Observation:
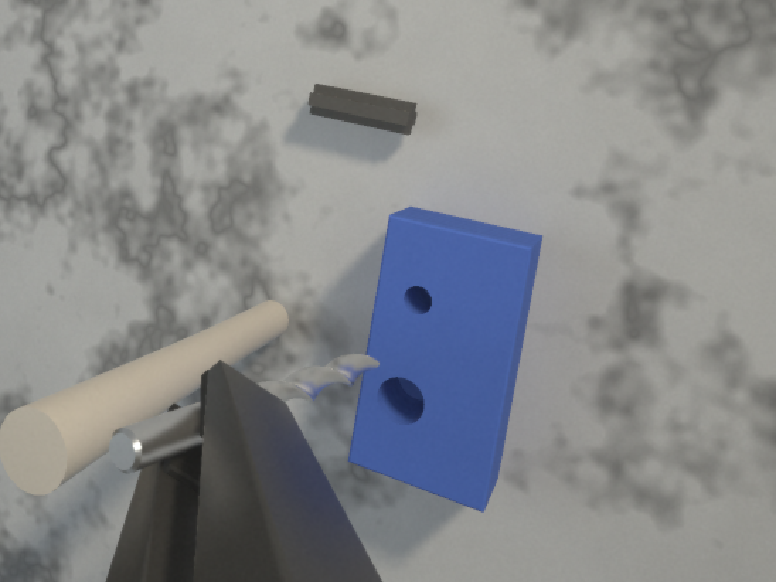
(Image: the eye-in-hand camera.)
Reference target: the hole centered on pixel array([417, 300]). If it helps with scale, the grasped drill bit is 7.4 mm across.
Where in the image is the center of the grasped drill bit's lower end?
[366, 363]
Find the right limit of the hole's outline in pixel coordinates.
[432, 301]
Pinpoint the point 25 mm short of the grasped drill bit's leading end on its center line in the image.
[316, 381]
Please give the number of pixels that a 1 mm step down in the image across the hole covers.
3.6
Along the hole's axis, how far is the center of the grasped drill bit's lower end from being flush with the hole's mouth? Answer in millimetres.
28 mm
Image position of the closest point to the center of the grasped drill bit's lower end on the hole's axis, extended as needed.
[390, 322]
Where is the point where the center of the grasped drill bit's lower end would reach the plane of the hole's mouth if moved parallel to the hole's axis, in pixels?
[396, 337]
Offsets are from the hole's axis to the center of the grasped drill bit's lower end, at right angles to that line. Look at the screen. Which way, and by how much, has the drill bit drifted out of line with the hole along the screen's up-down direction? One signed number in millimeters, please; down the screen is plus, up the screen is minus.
+11 mm
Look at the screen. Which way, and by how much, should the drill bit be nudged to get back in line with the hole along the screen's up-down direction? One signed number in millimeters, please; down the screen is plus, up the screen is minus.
-11 mm
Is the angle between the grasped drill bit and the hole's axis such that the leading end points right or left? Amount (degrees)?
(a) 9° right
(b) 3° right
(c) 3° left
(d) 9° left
a
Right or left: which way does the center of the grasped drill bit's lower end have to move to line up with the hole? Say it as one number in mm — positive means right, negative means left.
6
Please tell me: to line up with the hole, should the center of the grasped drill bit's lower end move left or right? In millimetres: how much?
6 mm right
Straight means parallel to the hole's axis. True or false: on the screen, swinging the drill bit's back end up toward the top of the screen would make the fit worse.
True
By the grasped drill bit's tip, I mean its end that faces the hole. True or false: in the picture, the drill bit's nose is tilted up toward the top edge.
False
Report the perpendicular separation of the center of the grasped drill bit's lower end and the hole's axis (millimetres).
13
